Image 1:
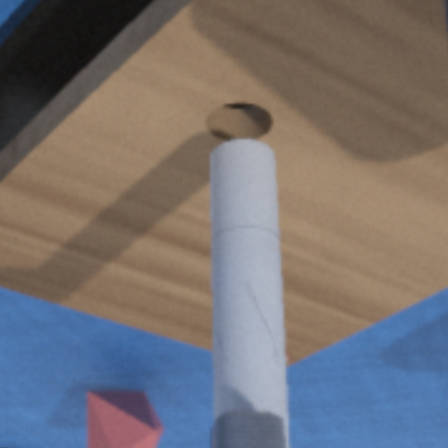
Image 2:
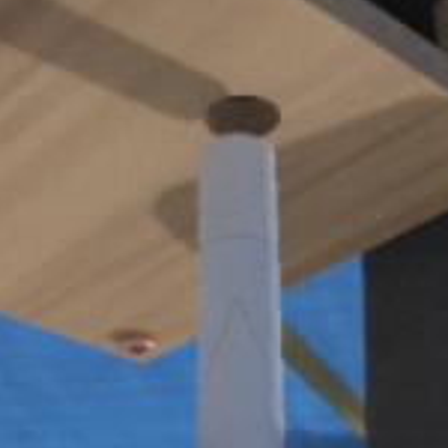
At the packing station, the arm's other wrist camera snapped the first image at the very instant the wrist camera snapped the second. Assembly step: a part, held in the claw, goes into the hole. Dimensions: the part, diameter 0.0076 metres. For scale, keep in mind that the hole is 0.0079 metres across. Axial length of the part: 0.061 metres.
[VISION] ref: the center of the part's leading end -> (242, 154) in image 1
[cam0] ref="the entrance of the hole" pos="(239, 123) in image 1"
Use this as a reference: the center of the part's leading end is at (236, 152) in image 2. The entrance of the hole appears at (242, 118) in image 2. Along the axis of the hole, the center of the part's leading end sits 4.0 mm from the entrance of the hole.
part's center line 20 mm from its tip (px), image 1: (247, 310)
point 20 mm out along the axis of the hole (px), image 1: (244, 273)
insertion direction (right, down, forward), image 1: [0.00, -0.91, 0.42]
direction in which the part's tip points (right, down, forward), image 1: [0.00, -0.91, 0.41]
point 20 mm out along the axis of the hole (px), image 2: (248, 294)
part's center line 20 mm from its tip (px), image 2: (239, 334)
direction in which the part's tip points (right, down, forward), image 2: [0.01, -0.91, 0.42]
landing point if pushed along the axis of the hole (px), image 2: (235, 119)
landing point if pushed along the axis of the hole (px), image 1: (241, 126)
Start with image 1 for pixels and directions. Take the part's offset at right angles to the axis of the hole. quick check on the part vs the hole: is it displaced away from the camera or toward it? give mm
away from the camera, 0.7 mm
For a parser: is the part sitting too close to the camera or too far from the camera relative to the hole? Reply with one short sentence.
It is too far from the camera.
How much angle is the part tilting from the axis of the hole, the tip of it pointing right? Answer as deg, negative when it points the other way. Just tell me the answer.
0
